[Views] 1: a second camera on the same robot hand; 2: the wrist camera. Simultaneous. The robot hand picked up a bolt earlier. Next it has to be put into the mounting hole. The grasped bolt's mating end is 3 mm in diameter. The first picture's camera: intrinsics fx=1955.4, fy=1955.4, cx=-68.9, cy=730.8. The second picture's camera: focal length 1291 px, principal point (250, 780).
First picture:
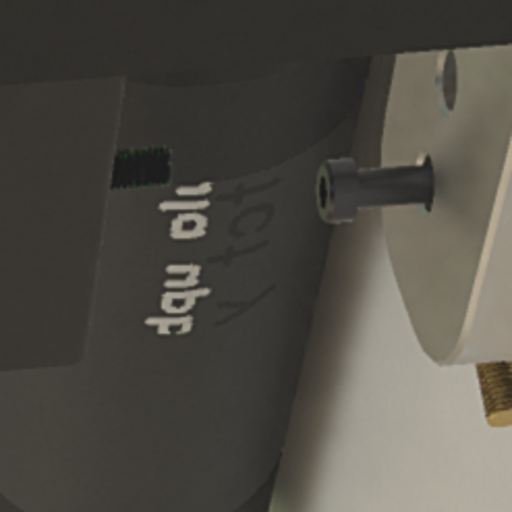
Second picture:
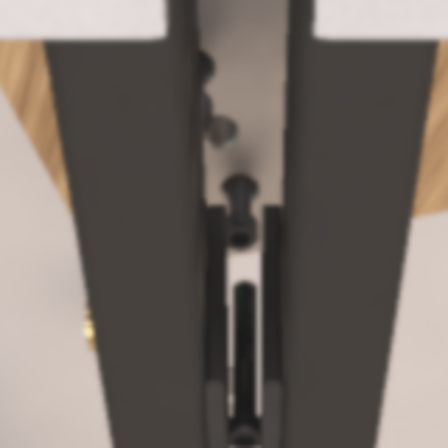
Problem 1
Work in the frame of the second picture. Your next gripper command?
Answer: Shift the bolt 3.2 mm to the left and 2.9 mm toward the viewer. Then slide it straight in.
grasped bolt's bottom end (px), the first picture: (169, 165)
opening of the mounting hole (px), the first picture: (446, 80)
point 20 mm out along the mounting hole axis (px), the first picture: (173, 103)
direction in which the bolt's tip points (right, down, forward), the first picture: [1.00, -0.09, 0.03]
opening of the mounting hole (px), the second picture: (218, 132)
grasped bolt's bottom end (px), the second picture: (245, 288)
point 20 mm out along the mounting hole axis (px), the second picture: (216, 267)
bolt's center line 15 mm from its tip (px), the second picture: (244, 397)
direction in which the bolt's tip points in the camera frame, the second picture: [0.00, -0.94, 0.35]
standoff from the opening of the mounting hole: 20.4 mm
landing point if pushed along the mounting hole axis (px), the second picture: (245, 152)
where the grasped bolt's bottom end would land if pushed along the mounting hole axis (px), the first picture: (444, 143)
